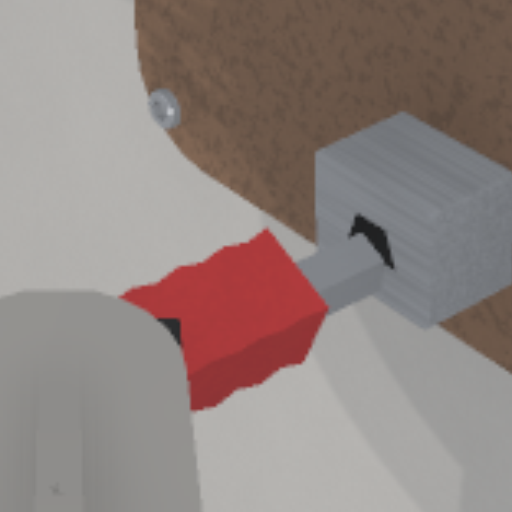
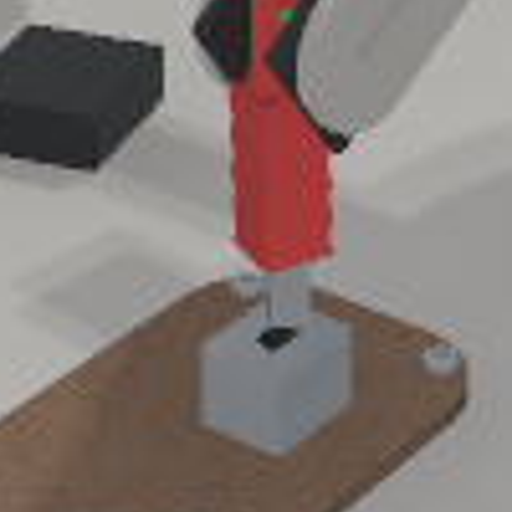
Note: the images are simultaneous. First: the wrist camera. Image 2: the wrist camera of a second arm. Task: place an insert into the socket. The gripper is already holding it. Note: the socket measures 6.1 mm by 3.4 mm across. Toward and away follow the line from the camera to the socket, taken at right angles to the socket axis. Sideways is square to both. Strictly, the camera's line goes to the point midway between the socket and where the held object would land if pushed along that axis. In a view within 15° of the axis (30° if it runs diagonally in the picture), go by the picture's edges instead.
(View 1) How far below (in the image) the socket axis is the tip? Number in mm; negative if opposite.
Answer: 1.2

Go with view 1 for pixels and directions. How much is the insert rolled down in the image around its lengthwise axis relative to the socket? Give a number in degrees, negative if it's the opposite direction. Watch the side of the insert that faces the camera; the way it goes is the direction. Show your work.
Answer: Across its tip, its midline runs from (350, 233) to (386, 278)
Matched to the socket, that would run from (349, 242) to (388, 269)
So it's rolled about 24° down in the image
=> 24

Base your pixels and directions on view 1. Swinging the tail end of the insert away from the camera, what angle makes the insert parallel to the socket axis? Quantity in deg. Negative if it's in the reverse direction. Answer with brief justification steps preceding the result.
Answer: If it were straight, the insert would be seen about 56° from end-on
It's seen about 57° from end-on
Its tail end leans 57 - 56 = 1° away from the camera, so its tip points toward the camera
=> -1
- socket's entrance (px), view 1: (371, 238)
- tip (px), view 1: (368, 255)
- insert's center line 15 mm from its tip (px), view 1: (229, 321)
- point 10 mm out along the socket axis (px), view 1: (282, 282)
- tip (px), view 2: (285, 317)
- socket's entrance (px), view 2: (276, 336)
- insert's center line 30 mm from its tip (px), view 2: (278, 84)
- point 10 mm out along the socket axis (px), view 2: (275, 260)
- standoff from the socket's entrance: 1.8 mm
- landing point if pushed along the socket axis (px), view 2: (285, 331)
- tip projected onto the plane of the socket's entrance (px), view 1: (384, 248)
